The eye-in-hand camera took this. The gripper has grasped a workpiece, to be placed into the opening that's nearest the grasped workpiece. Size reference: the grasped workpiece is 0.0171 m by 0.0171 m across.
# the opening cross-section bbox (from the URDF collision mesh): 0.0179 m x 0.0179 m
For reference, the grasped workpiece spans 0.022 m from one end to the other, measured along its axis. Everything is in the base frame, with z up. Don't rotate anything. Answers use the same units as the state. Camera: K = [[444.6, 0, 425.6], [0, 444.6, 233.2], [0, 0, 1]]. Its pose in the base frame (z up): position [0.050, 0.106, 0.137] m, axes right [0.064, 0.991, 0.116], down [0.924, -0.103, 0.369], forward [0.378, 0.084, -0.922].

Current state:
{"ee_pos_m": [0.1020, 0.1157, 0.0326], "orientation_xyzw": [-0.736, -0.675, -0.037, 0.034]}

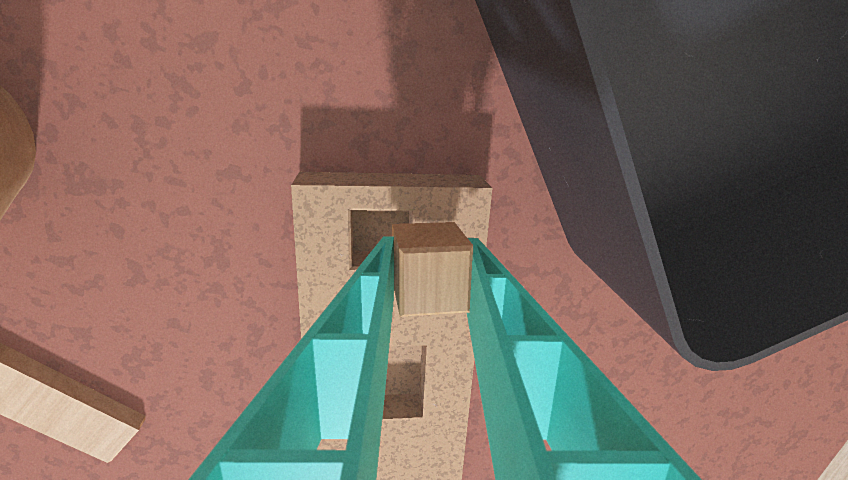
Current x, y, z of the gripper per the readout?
[0.1020, 0.1157, 0.0326]
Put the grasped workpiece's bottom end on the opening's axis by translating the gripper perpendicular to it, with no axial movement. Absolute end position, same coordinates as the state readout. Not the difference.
[0.1012, 0.1046, 0.0326]
